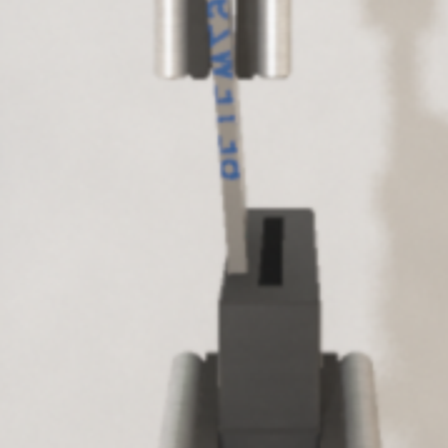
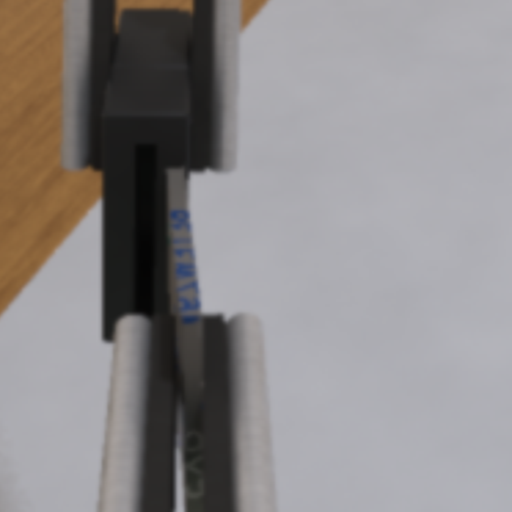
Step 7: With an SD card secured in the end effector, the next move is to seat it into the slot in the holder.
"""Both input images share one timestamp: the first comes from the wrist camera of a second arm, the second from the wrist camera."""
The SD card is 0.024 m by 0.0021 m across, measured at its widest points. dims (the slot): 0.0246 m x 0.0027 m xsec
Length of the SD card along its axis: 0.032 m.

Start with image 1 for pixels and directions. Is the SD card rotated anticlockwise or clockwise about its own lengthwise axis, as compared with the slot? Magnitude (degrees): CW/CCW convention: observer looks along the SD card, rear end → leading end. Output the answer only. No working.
anticlockwise, 2.3 degrees
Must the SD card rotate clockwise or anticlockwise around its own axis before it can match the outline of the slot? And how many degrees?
clockwise, 2.3 degrees
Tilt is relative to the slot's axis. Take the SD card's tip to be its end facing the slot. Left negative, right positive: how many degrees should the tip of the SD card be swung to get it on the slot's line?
-3.8°
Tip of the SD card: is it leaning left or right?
Right.
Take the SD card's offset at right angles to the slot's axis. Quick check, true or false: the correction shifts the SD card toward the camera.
True
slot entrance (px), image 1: (272, 248)
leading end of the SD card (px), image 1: (238, 234)
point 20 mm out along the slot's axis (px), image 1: (271, 83)
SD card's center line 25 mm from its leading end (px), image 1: (223, 34)
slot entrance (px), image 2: (144, 232)
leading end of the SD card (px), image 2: (177, 255)
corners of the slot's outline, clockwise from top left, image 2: (135, 143), (156, 144), (154, 317), (133, 317)
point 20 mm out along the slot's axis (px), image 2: (137, 331)
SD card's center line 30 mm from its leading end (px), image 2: (192, 409)
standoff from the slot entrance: 1 mm
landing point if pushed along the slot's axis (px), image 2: (177, 252)
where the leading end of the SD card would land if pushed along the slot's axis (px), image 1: (238, 240)
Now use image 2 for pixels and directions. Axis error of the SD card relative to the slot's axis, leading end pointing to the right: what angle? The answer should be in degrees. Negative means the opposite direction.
-3.6
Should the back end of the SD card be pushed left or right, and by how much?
Left, 3.6°
